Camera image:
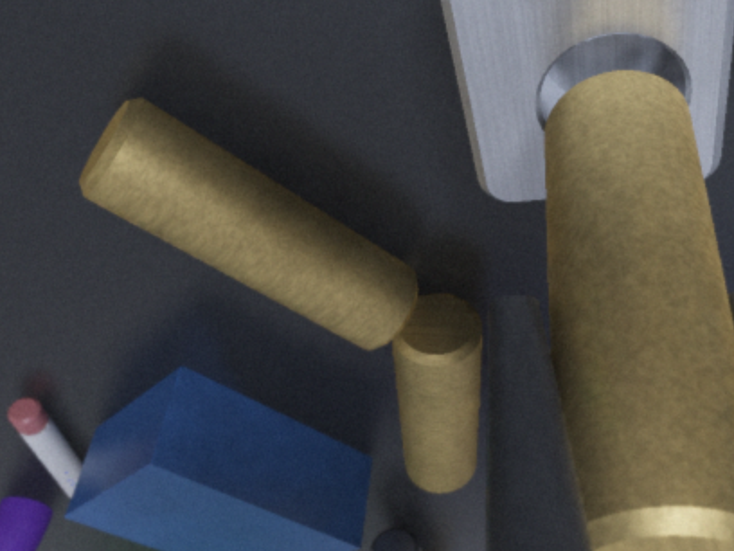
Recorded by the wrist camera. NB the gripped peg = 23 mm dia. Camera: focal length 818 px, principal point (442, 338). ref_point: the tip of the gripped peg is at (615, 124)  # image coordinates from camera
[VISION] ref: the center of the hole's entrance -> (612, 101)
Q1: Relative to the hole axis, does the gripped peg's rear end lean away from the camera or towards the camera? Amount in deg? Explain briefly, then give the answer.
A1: Tip at (615, 124)
50 mm back along its center line: (644, 380)
If it were straight, that would be at (638, 386)
The difference has a component of 4.7 px towards the camera
At about 4.35 px/mm, that's 4.7 / 4.35 = 1.1 mm
Its rear end leans asin(1.1 / 50) = 1° that way, so its tip points away from the camera
So: 1 deg towards

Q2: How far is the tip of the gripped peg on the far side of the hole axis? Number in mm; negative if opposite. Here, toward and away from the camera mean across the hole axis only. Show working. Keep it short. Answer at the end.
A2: Tip at (615, 124), hole at (612, 101)
Gap along the axis ≈ 4.0 mm
Pushed straight in, it lands at (614, 108)
Its miss has a component of 8.1 px away from the camera
Scale that way ≈ 4.95 px/mm
Offset = 8.1 / 4.95 = 1.6 mm
So: 1.6

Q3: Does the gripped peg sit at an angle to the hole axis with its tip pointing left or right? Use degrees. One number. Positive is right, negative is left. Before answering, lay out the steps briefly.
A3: Tip at (615, 124)
50 mm back along its center line: (644, 380)
If it were straight, that would be at (638, 386)
The difference has a component of 6.1 px right
At about 8.24 px/mm, that's 6.1 / 8.24 = 0.7 mm
Its rear end leans asin(0.7 / 50) = 1° that way, so its tip points left
So: -1
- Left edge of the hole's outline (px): (541, 111)
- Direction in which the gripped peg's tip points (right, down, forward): [0.06, -0.79, 0.61]
